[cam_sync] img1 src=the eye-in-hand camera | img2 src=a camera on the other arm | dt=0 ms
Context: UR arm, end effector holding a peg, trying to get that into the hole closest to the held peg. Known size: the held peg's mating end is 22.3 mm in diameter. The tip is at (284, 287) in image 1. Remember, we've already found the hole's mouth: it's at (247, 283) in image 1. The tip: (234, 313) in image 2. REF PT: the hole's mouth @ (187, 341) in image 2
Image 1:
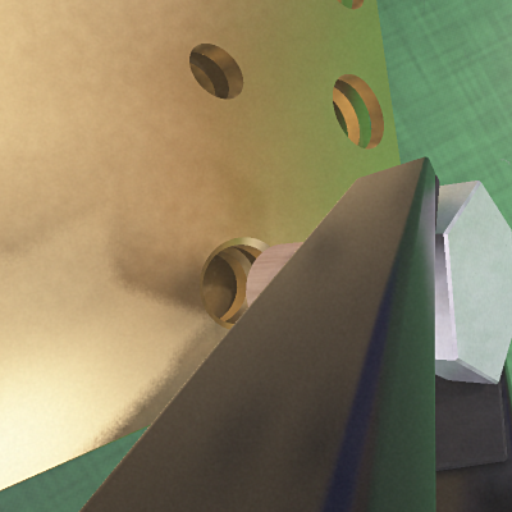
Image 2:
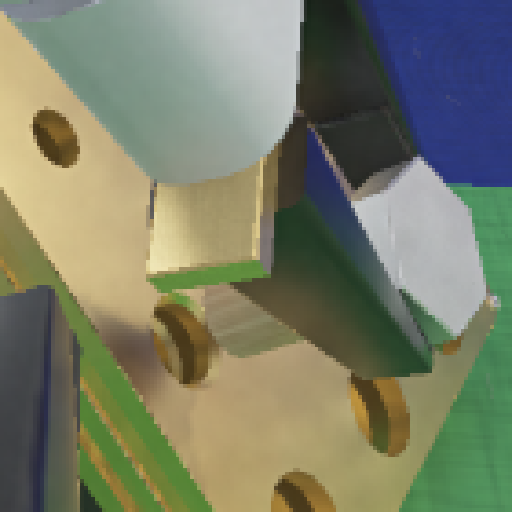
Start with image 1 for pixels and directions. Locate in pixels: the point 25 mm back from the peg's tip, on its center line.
(362, 284)
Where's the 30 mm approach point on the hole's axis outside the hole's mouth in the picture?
(323, 274)
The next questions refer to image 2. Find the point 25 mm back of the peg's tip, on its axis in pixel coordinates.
(317, 286)
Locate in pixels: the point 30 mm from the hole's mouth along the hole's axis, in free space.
(279, 303)
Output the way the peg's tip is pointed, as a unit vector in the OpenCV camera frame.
[-0.67, 0.22, 0.71]
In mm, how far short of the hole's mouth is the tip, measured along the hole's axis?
18 mm
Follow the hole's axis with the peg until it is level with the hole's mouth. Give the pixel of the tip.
(179, 336)
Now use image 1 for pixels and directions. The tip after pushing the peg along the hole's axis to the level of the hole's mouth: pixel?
(239, 291)
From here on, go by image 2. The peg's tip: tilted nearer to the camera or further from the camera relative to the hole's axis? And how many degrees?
2 deg further
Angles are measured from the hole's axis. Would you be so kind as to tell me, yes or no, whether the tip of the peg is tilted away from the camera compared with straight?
Yes
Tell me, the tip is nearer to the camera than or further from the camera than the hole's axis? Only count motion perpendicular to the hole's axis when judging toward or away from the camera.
Nearer
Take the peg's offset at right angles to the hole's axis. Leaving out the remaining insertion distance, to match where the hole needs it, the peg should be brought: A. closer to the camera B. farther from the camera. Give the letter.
B
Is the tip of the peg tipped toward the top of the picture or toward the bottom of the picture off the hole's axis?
Up
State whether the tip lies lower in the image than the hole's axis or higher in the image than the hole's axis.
Higher
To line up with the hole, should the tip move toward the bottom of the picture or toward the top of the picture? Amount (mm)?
2 mm down
